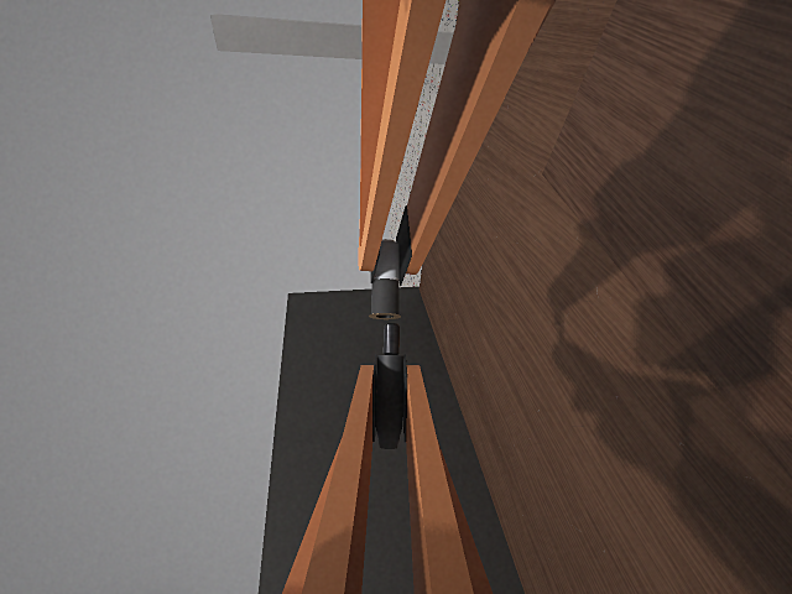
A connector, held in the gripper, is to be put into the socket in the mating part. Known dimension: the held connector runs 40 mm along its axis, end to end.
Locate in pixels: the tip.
(392, 323)
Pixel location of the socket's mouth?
(385, 316)
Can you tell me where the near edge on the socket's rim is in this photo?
(384, 314)
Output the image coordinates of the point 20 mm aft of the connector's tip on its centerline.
(390, 383)
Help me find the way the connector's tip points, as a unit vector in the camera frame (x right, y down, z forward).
[0.03, -0.97, 0.22]
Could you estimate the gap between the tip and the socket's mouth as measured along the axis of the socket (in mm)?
2.0 mm
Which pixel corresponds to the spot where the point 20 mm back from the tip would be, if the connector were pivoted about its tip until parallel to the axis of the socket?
(391, 383)
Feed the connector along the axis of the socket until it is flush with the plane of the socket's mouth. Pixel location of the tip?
(392, 318)
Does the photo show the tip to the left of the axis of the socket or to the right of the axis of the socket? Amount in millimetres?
Right, 2.4 mm
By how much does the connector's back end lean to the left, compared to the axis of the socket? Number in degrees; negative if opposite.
1
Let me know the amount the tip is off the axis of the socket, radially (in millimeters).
3.9 mm
